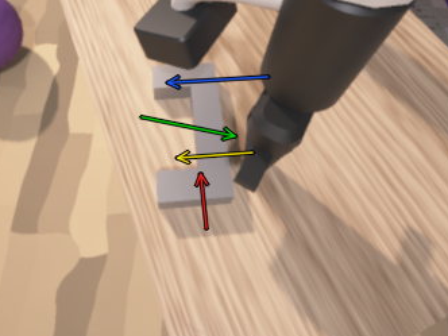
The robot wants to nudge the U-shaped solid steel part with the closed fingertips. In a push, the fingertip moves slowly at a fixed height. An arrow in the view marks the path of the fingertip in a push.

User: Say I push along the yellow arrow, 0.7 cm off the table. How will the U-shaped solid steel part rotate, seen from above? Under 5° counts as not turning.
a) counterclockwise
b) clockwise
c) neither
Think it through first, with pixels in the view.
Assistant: The push goes from (252, 152) to (177, 158).
In the view, it goes mostly left.
The center of mass is at (196, 129).
The push's line passes below the center of mass.
Pushing left, below the center of mass, turns it clockwise.
Answer: b
